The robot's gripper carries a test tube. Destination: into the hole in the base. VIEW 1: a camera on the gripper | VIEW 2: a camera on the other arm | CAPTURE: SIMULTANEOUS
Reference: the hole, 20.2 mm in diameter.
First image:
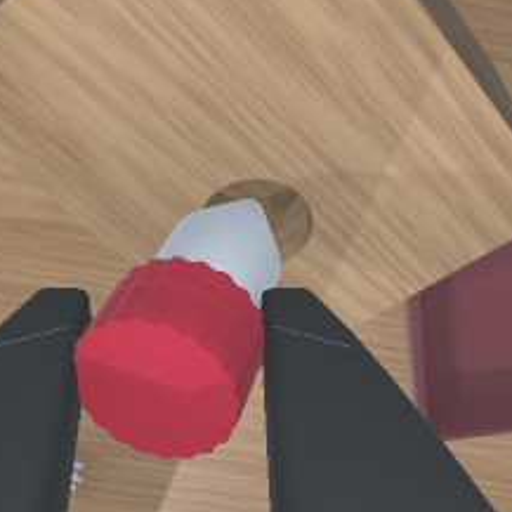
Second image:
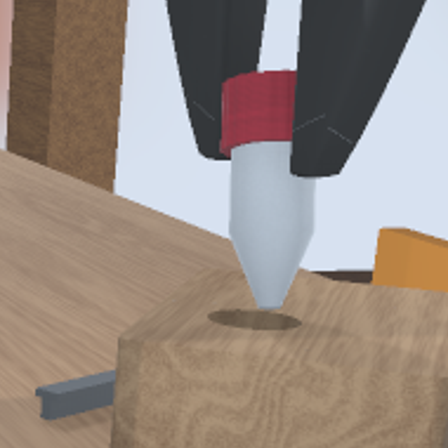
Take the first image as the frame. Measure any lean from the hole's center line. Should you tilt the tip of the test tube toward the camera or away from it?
toward

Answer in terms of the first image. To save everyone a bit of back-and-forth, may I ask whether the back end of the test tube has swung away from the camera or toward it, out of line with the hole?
Toward

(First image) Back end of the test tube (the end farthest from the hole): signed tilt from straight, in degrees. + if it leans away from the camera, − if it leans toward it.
-9°

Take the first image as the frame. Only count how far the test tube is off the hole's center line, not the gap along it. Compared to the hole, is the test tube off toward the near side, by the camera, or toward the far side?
Toward the near side, 5 mm.

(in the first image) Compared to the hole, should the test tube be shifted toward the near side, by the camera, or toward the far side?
Toward the far side, 5 mm.

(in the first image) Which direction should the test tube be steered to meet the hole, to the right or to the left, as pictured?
It should be steered to the right.

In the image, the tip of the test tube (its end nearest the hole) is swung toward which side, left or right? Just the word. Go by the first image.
right

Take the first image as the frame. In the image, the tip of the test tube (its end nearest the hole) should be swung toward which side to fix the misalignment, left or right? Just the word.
left
